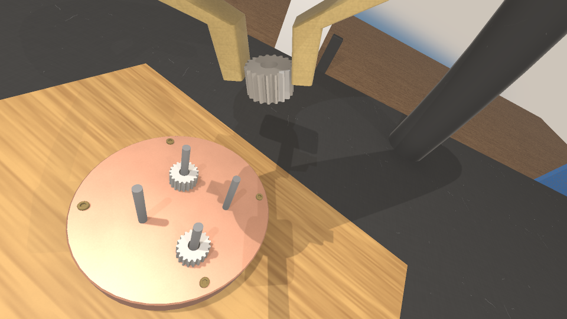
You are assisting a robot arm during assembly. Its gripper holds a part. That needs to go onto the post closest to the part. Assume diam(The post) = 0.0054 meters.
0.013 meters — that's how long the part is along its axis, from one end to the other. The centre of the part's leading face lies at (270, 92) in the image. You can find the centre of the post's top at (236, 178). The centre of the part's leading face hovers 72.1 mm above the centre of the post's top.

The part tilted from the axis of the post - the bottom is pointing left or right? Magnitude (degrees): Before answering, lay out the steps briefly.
Bottom at (270, 92)
10 mm back along its center line: (269, 70)
If it were straight, that would be at (277, 73)
The difference has a component of 8.8 px left
At about 2.36 px/mm, that's 8.8 / 2.36 = 3.7 mm
Its top leans asin(3.7 / 10) = 22° that way, so its bottom points right
So: 22° right
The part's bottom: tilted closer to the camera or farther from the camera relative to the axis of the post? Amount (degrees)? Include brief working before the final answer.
Bottom at (270, 92)
10 mm back along its center line: (269, 70)
If it were straight, that would be at (277, 73)
The difference has a component of 0.1 px farther from the camera
At about 1.13 px/mm, that's 0.1 / 1.13 = 0.1 mm
Its top leans asin(0.1 / 10) = 1° that way, so its bottom points closer to the camera
So: 1° closer
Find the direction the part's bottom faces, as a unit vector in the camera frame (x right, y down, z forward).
[0.01, 0.70, 0.71]
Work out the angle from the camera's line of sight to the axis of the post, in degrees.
35
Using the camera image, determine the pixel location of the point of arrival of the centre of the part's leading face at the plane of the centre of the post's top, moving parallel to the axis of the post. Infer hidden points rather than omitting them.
(237, 177)
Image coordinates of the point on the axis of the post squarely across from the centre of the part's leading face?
(270, 93)
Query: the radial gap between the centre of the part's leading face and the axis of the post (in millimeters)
1.0
